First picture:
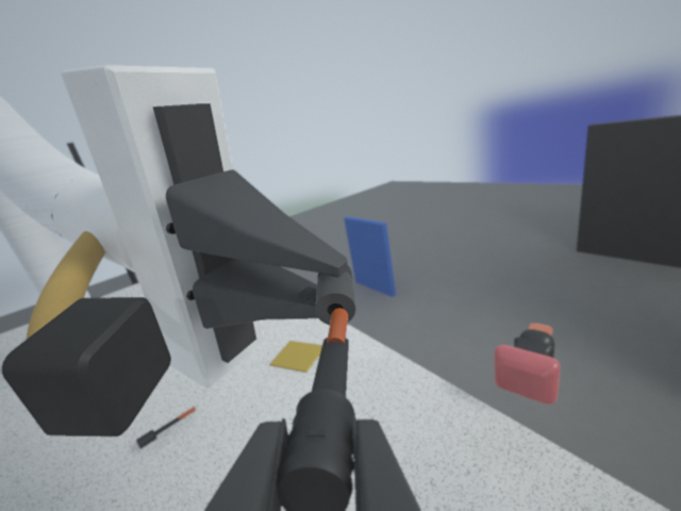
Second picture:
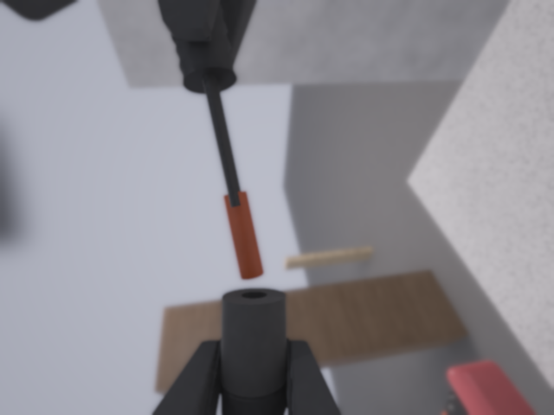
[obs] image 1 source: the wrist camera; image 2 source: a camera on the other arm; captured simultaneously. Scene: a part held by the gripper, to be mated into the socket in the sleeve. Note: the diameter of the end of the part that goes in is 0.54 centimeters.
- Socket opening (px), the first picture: x=335, y=310
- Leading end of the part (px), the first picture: x=339, y=315
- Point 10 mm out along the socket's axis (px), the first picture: x=335, y=329
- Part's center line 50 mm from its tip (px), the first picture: x=321, y=437
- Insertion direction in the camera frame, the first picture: [-0.02, -0.46, 0.89]
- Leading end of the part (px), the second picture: x=252, y=276
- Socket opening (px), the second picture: x=254, y=294
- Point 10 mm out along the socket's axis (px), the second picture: x=254, y=248
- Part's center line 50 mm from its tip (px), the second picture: x=205, y=57
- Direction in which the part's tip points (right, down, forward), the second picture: [0.21, 0.98, 0.01]
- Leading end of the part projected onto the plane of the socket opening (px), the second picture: x=252, y=293
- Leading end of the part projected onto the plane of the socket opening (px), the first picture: x=339, y=308
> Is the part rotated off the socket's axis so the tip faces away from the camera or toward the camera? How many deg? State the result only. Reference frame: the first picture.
Away, 12°
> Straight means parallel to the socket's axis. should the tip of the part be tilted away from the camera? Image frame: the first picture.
no
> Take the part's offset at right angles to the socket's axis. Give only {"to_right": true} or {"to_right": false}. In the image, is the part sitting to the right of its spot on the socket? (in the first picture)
{"to_right": true}
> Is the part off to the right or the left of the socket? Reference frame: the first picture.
It's off to the right.
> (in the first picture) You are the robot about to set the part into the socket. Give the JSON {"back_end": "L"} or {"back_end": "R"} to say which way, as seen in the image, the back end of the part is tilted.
{"back_end": "L"}
